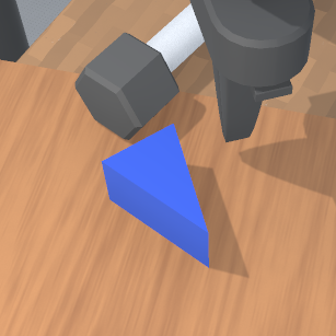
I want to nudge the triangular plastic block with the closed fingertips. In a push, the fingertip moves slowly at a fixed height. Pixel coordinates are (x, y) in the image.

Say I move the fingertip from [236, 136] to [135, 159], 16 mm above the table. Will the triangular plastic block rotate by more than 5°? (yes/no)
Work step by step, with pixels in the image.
In the image, it goes mostly left.
The center of mass is at [162, 190].
The push's line passes above the center of mass.
Pushing left, above the center of mass, turns it counterclockwise.
Answer: yes
